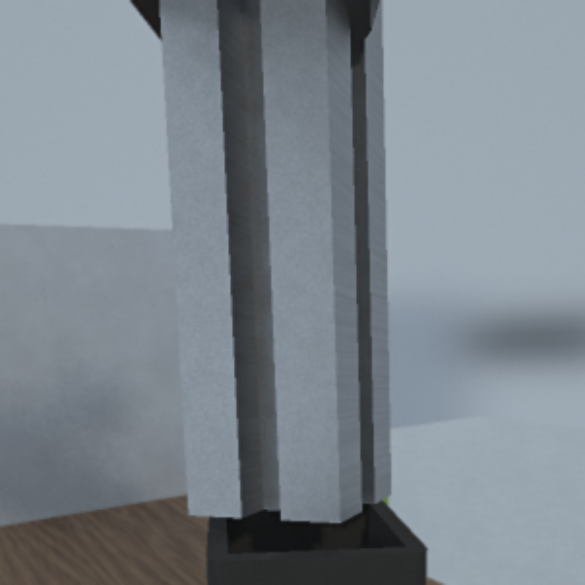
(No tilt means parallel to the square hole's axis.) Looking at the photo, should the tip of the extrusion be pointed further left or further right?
It should be pointed further left.
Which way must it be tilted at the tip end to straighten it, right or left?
left
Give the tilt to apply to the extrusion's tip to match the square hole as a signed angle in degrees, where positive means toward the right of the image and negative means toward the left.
-1.8°
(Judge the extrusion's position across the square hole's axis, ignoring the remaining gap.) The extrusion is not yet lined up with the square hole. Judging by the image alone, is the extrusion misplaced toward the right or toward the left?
Toward the left
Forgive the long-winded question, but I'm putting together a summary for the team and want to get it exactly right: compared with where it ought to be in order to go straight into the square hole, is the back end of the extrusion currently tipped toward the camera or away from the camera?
Away
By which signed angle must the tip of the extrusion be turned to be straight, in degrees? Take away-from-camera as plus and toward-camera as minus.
+4.7°
